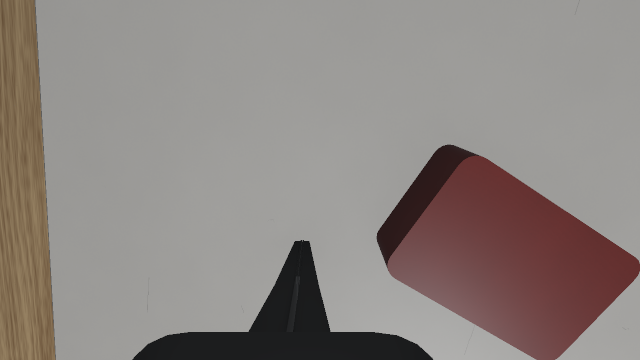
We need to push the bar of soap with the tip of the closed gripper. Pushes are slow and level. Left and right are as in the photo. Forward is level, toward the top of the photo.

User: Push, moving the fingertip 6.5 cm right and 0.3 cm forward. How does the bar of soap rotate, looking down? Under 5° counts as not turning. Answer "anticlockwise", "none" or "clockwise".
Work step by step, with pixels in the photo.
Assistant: The push goes from (302, 253) to (436, 247).
In the photo, it goes mostly right.
The center of mass is at (497, 252). Projected to the push's height, it's at (487, 243).
The push's line passes through the center of mass.
Pushing right, through the center of mass, slides it with almost no turn.
Answer: none
